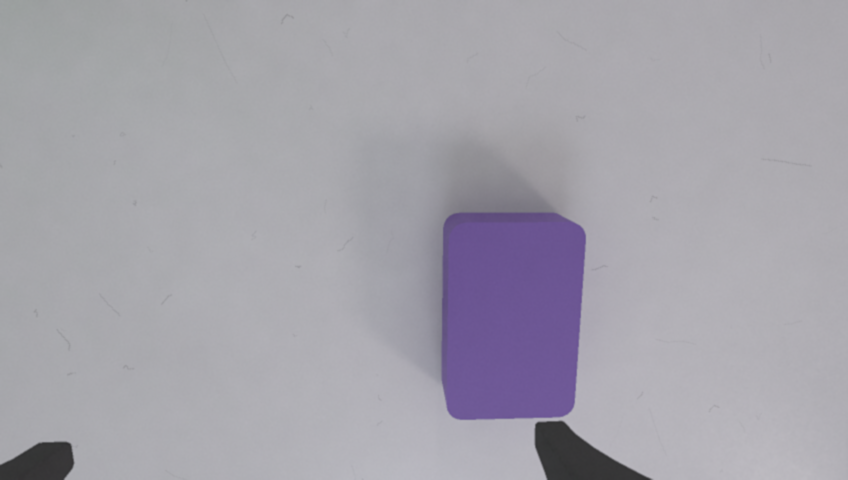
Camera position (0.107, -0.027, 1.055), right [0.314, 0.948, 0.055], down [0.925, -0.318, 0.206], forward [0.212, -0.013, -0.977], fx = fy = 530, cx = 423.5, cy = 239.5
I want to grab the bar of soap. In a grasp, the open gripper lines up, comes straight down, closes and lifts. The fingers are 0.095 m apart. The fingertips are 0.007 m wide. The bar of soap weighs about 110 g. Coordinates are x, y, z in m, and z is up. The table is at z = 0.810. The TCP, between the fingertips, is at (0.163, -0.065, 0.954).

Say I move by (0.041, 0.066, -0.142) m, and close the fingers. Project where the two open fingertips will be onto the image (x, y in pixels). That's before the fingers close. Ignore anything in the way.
(416, 304) and (611, 298)

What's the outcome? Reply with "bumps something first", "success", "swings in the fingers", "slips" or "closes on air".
success

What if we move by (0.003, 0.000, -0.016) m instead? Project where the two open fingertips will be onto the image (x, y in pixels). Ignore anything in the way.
(118, 422) and (520, 406)

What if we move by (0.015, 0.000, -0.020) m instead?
(150, 456) and (530, 439)
